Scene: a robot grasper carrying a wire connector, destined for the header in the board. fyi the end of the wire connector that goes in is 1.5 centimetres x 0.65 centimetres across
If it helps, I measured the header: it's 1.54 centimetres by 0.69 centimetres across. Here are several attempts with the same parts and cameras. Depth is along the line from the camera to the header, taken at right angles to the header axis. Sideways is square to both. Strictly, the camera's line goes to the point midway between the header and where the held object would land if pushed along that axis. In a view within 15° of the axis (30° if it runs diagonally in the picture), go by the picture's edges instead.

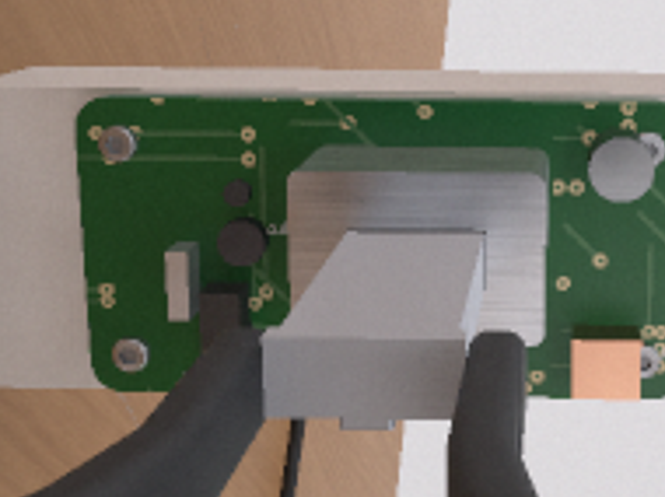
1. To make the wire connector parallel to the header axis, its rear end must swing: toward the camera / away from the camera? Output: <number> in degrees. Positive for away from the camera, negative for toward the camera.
0

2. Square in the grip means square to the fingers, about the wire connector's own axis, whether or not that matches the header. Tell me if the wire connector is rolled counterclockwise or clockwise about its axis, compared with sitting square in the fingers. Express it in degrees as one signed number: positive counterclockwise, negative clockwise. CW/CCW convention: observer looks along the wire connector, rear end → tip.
0

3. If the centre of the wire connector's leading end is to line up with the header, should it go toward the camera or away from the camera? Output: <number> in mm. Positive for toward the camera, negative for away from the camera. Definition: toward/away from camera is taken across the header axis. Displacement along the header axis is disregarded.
0

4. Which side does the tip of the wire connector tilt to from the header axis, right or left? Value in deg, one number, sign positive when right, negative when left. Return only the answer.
0
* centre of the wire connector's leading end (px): (416, 260)
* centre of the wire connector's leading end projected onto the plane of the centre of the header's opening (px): (416, 259)
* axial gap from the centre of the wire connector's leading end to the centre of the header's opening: 0 mm

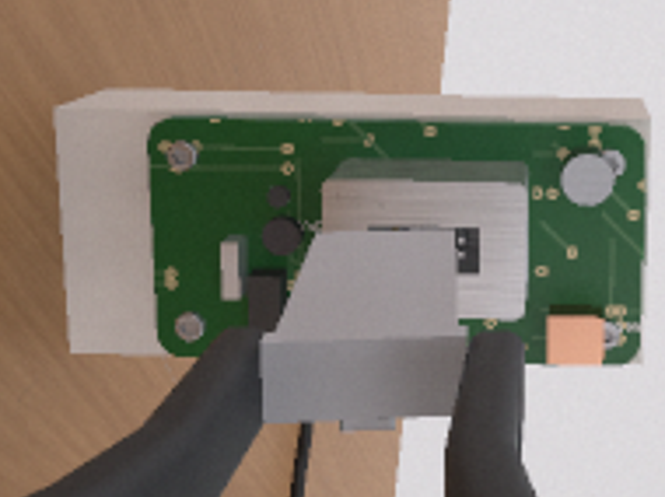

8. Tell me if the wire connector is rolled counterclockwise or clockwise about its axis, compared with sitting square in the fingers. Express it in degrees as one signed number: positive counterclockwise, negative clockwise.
0

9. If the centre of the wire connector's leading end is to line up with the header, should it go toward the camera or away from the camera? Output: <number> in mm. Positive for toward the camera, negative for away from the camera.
-8

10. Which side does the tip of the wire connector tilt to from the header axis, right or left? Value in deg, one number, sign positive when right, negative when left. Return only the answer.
-6
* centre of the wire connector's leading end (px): (387, 258)
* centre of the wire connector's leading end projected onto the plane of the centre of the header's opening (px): (422, 190)
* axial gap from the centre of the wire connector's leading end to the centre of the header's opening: 28 mm

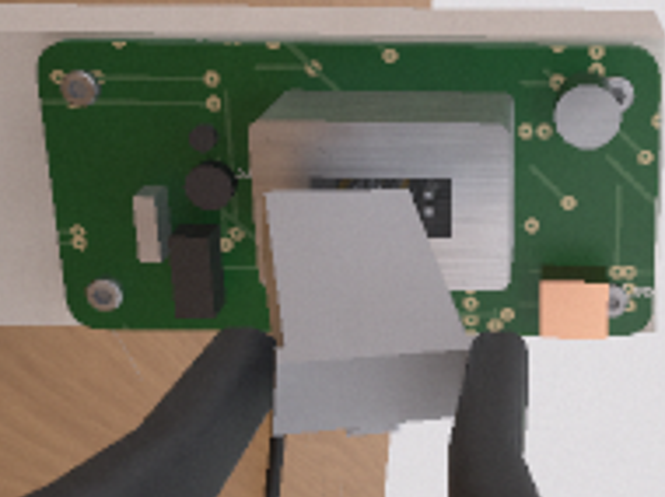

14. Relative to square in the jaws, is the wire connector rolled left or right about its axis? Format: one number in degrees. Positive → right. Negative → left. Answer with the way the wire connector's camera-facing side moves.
9

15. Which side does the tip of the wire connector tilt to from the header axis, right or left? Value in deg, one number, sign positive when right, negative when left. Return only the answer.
-21
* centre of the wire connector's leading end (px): (335, 216)
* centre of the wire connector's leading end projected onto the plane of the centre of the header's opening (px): (342, 204)
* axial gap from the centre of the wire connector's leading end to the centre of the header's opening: 3 mm

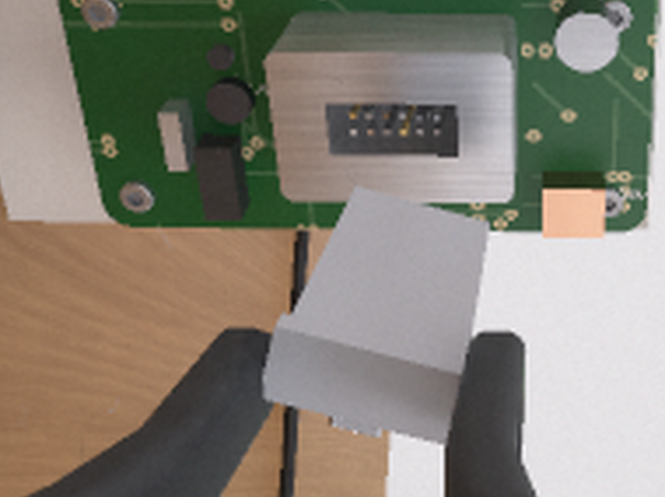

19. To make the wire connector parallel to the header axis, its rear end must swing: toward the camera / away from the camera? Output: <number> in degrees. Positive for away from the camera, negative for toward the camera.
7

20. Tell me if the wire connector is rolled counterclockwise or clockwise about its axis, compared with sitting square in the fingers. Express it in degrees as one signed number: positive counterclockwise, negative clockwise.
-16

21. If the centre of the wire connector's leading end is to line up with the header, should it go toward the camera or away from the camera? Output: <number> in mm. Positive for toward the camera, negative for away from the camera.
4

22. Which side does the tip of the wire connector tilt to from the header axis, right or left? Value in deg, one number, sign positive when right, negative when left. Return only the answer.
2
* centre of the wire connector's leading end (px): (416, 229)
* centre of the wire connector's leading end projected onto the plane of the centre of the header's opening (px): (430, 172)
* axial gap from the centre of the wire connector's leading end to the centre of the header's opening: 12 mm

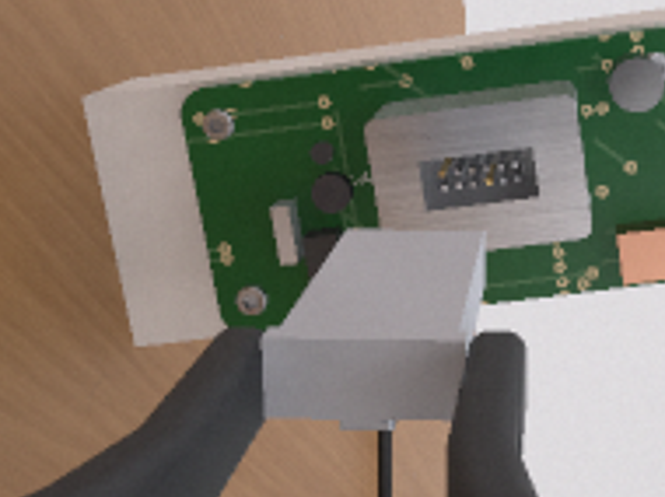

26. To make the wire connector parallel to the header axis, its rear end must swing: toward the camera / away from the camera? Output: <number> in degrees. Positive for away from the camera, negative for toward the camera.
0

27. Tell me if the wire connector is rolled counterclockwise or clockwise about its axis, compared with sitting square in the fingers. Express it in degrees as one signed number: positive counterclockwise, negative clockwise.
0

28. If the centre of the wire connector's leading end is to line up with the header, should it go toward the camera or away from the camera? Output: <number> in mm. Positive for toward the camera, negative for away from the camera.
4

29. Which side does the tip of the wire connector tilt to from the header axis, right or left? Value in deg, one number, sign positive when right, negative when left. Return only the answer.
0
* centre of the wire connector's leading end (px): (416, 257)
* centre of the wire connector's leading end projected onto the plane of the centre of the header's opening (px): (442, 197)
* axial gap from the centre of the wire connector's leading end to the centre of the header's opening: 24 mm
